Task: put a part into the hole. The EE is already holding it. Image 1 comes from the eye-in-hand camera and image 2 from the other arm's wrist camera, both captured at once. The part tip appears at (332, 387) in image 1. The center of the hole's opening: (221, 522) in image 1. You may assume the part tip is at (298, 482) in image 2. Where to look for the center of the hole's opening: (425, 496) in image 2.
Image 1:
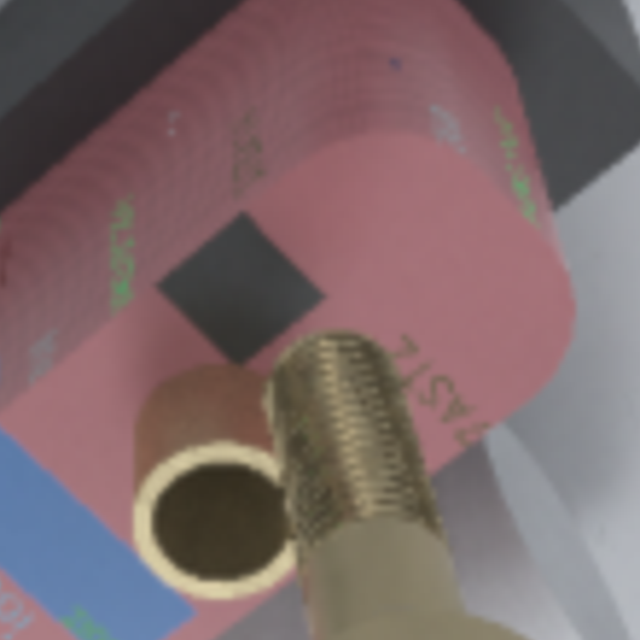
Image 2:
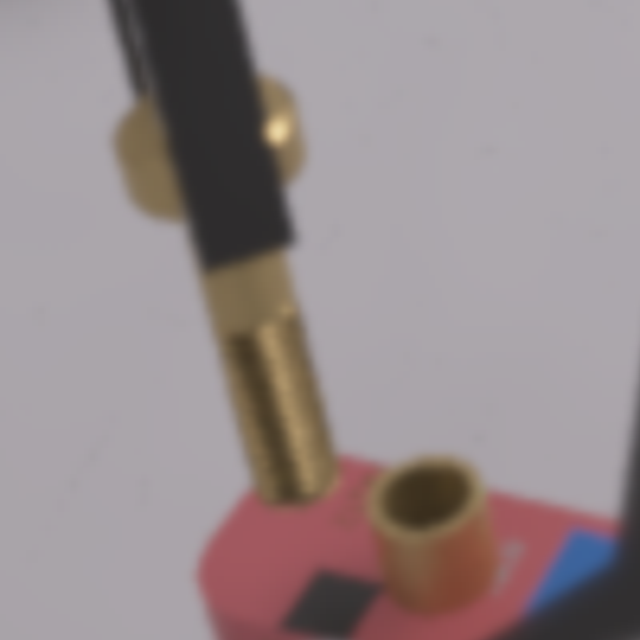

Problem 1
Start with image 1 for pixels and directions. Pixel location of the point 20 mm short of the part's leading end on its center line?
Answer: (367, 535)

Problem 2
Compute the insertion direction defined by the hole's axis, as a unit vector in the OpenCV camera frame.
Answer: [0.06, -0.53, 0.84]

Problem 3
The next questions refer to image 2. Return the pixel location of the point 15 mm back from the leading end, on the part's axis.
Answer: (271, 379)

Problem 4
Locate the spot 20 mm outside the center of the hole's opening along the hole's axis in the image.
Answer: (397, 364)

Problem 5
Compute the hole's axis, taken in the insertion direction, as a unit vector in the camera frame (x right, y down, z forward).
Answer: [0.07, 0.83, 0.55]

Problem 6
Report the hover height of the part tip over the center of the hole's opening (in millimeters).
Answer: 2

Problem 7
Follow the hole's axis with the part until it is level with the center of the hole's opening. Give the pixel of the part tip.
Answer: (301, 494)

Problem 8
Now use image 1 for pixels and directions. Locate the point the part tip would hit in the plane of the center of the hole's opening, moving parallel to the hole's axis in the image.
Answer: (331, 375)

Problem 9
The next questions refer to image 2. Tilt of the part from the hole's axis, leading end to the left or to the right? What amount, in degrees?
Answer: 0.6° right

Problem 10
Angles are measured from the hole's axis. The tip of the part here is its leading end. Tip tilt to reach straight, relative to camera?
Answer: 3.2° away from the camera.

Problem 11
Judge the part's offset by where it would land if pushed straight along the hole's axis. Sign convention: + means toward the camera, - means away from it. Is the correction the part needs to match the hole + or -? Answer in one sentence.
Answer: The correction is +.

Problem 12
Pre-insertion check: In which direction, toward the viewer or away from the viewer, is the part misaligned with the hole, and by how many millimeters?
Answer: Away from the viewer, 6 mm

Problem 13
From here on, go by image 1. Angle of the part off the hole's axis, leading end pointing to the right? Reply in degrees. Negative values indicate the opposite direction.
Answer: -3.3

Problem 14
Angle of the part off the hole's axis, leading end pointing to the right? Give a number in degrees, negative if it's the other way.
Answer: -3.3
